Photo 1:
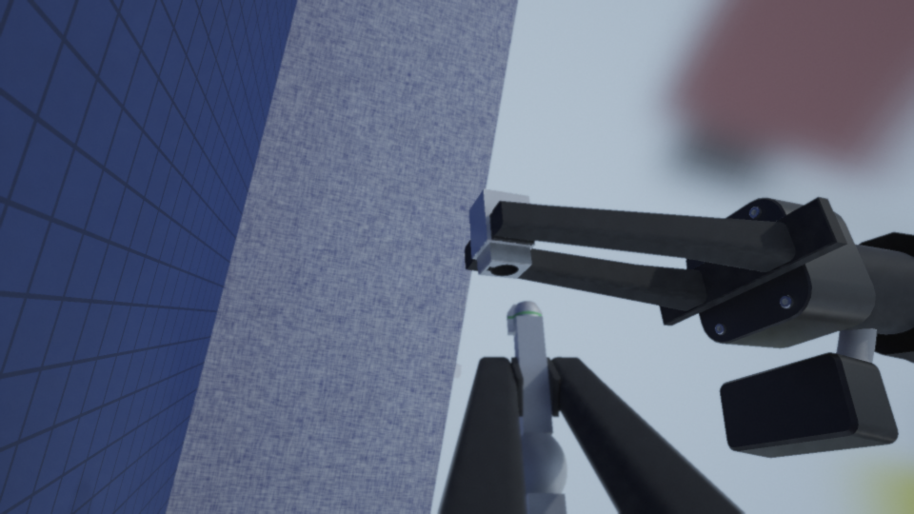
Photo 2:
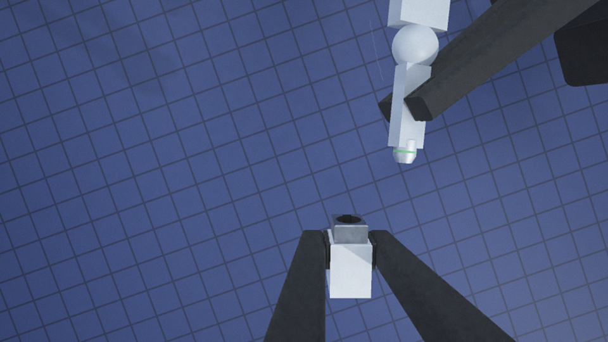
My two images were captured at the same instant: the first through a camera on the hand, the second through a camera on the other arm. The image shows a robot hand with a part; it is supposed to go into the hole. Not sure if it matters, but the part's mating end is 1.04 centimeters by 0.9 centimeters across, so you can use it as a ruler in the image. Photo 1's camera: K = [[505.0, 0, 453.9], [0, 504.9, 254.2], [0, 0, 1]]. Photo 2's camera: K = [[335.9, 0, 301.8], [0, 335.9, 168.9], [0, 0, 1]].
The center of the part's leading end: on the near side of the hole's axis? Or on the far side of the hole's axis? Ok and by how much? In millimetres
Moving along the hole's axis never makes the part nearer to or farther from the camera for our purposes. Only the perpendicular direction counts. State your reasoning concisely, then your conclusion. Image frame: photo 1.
Photo 1: leading end at [526, 305], hole at [504, 270]
Photo 2: leading end at [403, 162], hole at [348, 219]
Let g be the gap along the axis, d the offset away from photo 1's camera, and s the offset to the right in photo 1
s ≈ 5.9 mm
In photo 1 it looks 11.0 mm out along the axis: 0.91 g + 0.41 d - 0.01 s = 11.0
In photo 2 it looks 21.5 mm across the axis (right is positive): -0.82 d + 0.57 s = 21.5
Solving: g = 22.1 mm, d = -22.1 mm
So: near side, 22.1 mm

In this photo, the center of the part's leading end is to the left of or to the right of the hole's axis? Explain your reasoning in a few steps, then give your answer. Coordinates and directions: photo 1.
Leading end at [526, 305], hole at [504, 270]
Gap along the axis ≈ 22.2 mm
Pushed straight in, it lands at [519, 240]
Its miss has a component of 17.3 px right
Scale that way ≈ 2.95 px/mm
Offset = 17.3 / 2.95 = 5.9 mm
So: right

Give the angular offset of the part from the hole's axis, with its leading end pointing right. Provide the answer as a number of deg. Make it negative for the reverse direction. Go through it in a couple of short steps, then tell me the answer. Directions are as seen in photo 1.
Leading end at [526, 305]
50 mm back along its center line: [539, 486]
If it were straight, that would be at [546, 488]
The difference has a component of 7.0 px left
At about 4.0 px/mm, that's 7.0 / 4.0 = 1.8 mm
Its back end leans asin(1.8 / 50) = 2° that way, so its leading end points right
So: +2

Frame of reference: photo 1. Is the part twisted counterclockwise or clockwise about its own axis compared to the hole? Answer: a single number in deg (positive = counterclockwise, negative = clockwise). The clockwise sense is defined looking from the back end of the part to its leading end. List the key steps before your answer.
Across its leading end, its midline runs from [514, 305] to [537, 305]
Matched to the hole, that would run from [515, 303] to [536, 307]
So it's rolled about 19° counterclockwise
So: +19

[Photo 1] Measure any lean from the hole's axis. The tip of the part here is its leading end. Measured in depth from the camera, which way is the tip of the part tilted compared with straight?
Away from the camera

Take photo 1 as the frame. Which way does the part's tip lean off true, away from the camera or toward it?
Away
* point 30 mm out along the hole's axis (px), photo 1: [512, 351]
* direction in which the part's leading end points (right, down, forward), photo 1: [0.01, -0.85, 0.53]
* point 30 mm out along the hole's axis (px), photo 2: [350, 144]
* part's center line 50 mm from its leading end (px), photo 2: [416, 36]
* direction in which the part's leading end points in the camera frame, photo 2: [-0.08, 0.99, 0.08]
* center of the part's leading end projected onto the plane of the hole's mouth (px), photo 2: [401, 215]

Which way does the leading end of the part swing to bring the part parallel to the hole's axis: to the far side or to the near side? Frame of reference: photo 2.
far side

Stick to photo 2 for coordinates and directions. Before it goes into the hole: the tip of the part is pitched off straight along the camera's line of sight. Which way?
Toward the lens
